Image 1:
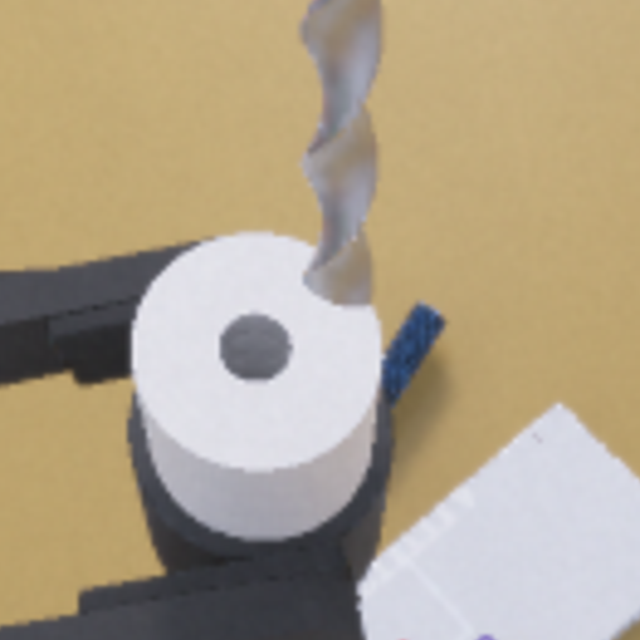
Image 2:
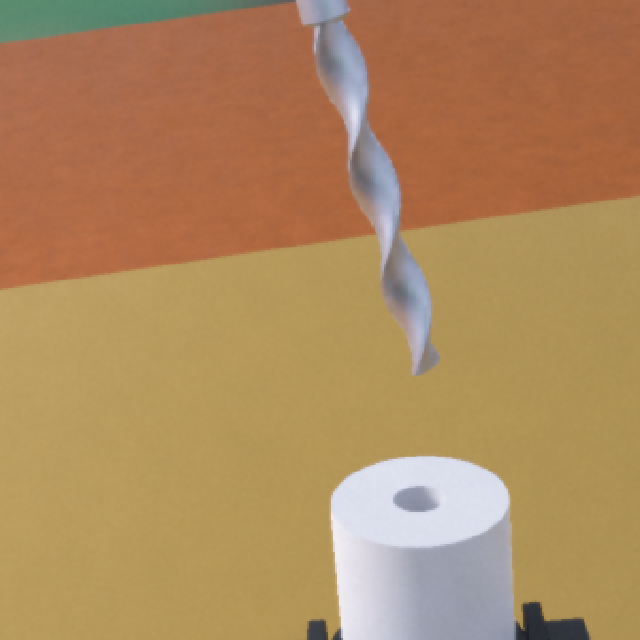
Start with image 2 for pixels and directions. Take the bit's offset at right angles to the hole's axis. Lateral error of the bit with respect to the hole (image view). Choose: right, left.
Right

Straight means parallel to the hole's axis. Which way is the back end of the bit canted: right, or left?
It's canted left.

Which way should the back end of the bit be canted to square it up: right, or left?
It should be canted right.

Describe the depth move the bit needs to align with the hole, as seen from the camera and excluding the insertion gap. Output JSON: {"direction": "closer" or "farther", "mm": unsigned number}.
{"direction": "closer", "mm": 4.8}

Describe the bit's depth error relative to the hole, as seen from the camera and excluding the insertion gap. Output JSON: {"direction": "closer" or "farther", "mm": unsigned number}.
{"direction": "farther", "mm": 4.8}
